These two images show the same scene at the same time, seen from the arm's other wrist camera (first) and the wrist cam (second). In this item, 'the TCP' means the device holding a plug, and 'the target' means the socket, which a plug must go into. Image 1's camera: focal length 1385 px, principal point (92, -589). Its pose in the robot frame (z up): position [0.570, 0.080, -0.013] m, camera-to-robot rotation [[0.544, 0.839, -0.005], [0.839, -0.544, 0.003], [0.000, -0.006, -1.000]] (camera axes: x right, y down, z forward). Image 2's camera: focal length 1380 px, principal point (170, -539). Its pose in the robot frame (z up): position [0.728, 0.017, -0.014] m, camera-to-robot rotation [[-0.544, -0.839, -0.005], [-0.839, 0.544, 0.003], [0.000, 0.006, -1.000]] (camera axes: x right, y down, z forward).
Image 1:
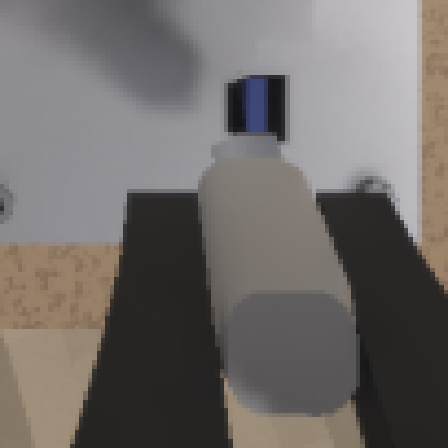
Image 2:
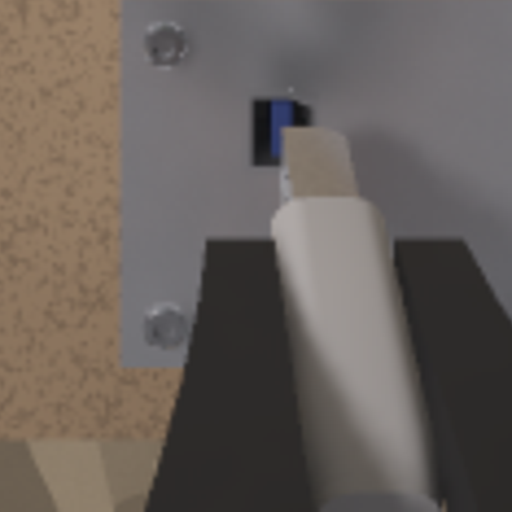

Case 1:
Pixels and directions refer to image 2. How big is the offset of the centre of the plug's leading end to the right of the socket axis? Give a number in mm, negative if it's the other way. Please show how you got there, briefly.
Tip at (313, 156), socket at (281, 131)
Gap along the axis ≈ 10.2 mm
Pushed straight in, it lands at (304, 113)
Its miss has a component of 25.6 px to the right
Scale that way ≈ 8.22 px/mm
Offset = 25.6 / 8.22 = 3.1 mm
Answer: +3.1
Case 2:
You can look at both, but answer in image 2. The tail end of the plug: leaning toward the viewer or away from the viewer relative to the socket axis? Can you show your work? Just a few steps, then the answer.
Tip at (313, 156)
30 mm back along its center line: (351, 381)
If it were straight, that would be at (346, 321)
The difference has a component of 64.7 px away from the viewer
At about 10.73 px/mm, that's 64.7 / 10.73 = 6.0 mm
Its tail end leans asin(6.0 / 30) = 12° that way, so its tip points toward the viewer
Answer: away
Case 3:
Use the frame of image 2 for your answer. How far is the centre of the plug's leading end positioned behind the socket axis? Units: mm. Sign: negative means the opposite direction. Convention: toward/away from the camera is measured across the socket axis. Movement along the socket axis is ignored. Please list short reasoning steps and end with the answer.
Image 2: tip at (313, 156), socket at (281, 131)
Image 1: tip at (243, 172), socket at (257, 108)
Let g be the gap along the axis, d the offset away from image 2's camera, and s the offset to the right in image 2
s ≈ 3.1 mm
In image 2 it looks 3.0 mm out along the axis: 0.45 g + 0.89 d - 0.02 s = 3.0
In image 1 it looks 6.0 mm out along the axis: 0.45 g - 0.89 d - 0.05 s = 6.0
Solving: g = 10.2 mm, d = -1.7 mm
Answer: -1.7
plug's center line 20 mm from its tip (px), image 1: (261, 238)
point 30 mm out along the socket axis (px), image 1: (293, 257)
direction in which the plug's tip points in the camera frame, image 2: [-0.02, -0.21, 0.98]
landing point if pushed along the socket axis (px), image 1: (234, 126)
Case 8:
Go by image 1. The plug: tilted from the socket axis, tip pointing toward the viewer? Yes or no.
no
